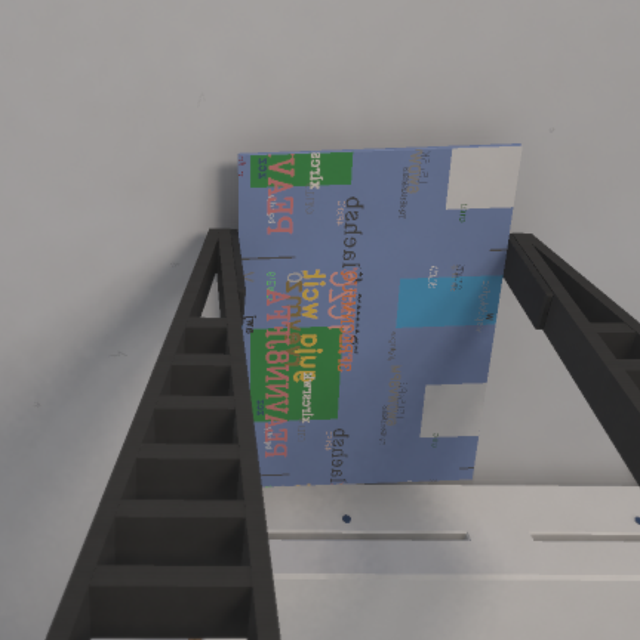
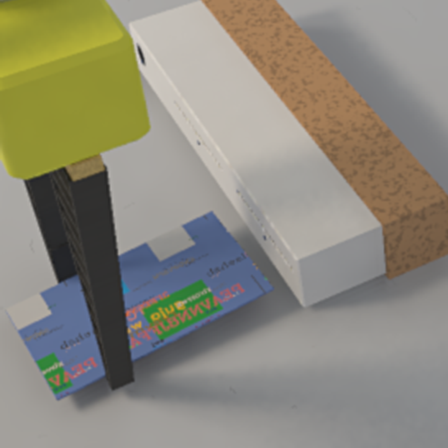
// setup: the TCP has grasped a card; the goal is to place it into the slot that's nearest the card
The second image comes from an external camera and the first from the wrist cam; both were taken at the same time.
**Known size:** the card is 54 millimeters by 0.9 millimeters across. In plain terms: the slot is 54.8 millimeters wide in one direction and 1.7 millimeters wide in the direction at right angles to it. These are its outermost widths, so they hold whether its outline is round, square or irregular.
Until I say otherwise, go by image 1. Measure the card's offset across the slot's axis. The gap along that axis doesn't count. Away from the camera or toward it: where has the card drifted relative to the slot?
Away from it

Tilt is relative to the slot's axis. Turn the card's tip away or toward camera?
away

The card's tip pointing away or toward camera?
toward

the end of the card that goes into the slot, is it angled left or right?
right

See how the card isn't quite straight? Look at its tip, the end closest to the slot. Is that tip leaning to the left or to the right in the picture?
Right

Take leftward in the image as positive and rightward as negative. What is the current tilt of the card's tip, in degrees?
-4°
